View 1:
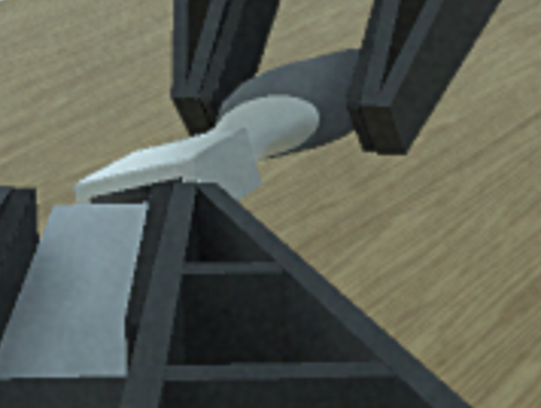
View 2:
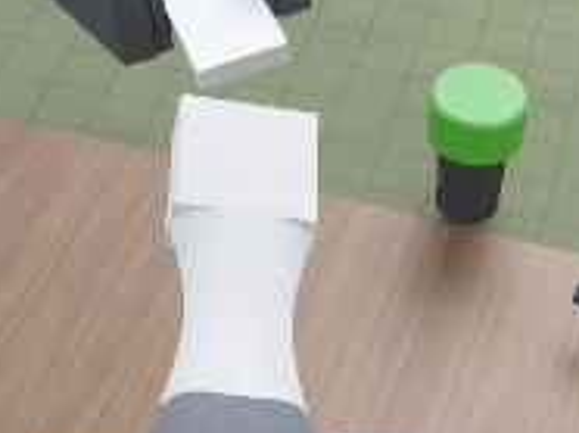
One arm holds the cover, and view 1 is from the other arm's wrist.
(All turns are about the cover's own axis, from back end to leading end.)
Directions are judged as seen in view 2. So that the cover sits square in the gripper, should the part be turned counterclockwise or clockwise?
Counterclockwise
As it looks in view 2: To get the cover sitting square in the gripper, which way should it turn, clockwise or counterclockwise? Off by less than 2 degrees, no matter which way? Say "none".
Counterclockwise
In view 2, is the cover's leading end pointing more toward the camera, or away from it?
Away
